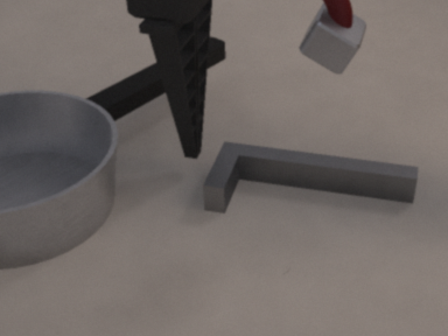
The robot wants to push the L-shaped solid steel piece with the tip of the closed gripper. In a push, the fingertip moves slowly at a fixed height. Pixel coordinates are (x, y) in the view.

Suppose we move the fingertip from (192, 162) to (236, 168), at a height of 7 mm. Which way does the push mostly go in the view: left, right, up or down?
right

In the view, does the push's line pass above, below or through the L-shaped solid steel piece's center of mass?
Through it

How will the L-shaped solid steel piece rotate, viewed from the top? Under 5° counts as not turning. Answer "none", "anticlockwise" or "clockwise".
none
